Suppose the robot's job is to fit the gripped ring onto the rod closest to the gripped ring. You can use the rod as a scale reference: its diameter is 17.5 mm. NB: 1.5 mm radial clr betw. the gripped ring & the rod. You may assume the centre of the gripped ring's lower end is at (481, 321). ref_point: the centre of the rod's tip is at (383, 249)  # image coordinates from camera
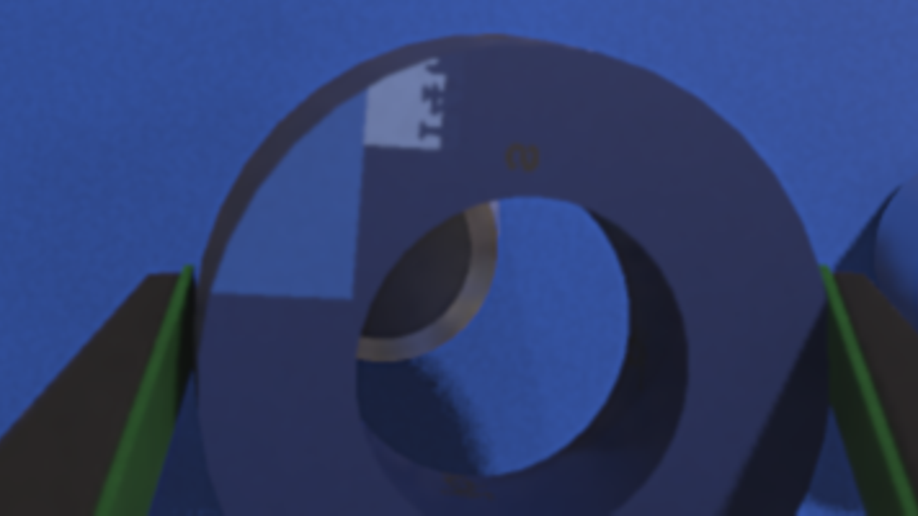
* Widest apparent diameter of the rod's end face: 180 px
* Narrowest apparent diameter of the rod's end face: 176 px
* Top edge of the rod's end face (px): (383, 159)
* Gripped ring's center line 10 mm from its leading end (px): (508, 351)
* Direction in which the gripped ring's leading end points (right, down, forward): [-0.18, 0.08, 0.98]
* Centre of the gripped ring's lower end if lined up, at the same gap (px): (368, 285)
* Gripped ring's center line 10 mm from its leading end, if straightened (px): (480, 351)
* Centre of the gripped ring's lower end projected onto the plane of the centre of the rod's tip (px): (484, 281)
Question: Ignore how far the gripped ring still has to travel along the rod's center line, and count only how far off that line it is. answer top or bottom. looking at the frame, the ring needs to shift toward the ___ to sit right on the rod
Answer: top
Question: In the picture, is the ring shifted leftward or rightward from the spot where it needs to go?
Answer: It's shifted rightward.
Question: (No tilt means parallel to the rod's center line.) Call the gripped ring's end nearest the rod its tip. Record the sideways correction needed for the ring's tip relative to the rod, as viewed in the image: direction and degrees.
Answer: Right, 10°
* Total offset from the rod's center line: 8.1 mm
